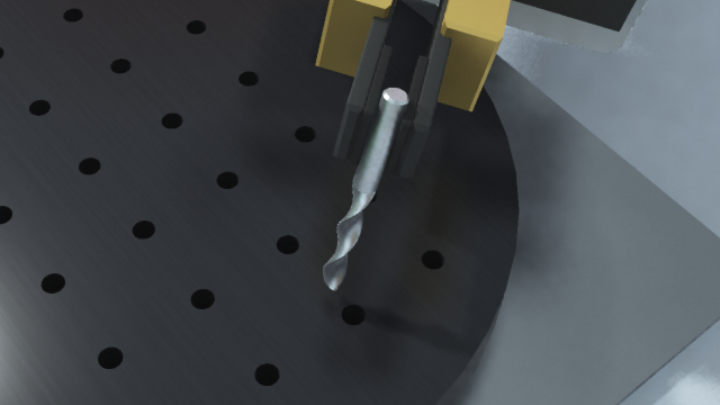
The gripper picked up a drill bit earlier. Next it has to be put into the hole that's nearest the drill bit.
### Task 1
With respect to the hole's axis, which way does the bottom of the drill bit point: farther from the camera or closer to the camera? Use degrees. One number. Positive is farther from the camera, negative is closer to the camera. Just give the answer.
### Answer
-11.9
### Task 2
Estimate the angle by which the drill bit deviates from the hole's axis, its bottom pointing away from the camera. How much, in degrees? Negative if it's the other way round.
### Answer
-11.9
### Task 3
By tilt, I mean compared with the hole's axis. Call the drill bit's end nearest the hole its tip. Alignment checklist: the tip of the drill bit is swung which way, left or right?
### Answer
left
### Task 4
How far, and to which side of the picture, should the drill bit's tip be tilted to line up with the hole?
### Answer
11.5° to the right
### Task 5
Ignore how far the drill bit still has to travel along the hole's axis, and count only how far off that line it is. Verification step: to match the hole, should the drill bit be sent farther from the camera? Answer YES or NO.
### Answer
NO
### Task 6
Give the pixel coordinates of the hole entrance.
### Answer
[353, 314]
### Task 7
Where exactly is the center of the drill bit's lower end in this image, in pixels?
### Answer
[330, 282]
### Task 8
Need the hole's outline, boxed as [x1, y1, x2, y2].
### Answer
[341, 304, 365, 325]
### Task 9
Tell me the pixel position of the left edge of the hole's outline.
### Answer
[341, 314]
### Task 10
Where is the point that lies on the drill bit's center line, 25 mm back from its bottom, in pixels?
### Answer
[354, 212]
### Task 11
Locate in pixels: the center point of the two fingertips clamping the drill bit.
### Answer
[379, 145]
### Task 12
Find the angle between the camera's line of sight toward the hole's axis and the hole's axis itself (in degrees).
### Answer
30.6
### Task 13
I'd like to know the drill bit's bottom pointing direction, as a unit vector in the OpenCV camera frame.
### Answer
[-0.25, 0.71, 0.66]
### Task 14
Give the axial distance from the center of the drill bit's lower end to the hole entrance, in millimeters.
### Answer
6.4
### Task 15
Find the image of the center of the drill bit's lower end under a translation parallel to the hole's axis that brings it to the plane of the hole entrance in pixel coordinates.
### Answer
[329, 295]
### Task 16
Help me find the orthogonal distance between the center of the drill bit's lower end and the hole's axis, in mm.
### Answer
8.5
